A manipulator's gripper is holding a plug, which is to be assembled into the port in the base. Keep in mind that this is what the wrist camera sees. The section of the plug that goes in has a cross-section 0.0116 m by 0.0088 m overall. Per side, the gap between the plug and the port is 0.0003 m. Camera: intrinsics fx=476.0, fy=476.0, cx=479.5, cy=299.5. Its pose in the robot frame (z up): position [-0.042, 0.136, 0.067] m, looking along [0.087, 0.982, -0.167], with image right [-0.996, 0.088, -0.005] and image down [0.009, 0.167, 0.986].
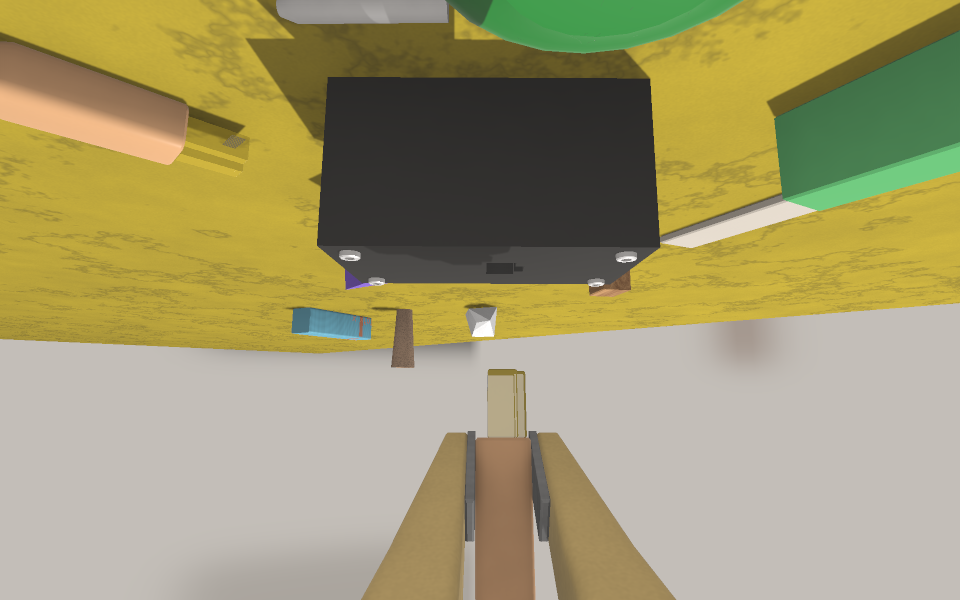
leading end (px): (501, 372)
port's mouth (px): (500, 268)
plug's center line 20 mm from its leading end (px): (502, 460)
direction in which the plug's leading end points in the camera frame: [0.00, -0.96, 0.28]
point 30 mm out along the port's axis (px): (500, 390)
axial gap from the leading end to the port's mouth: 0.0258 m
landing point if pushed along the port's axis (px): (501, 267)
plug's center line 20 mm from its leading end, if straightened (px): (501, 459)
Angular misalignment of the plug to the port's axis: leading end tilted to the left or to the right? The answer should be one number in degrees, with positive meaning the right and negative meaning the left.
-1
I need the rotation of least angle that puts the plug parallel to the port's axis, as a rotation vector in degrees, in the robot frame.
[-7, 1, 0]
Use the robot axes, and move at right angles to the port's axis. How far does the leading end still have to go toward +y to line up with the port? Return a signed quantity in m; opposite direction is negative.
0.0014
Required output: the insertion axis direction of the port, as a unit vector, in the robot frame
[0.00, 0.00, -1.00]
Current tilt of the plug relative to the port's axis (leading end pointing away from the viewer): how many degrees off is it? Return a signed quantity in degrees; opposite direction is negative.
7
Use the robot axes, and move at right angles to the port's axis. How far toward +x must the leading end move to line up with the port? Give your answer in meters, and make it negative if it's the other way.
0.0002
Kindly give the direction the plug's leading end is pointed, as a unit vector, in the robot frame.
[0.02, 0.12, -0.99]
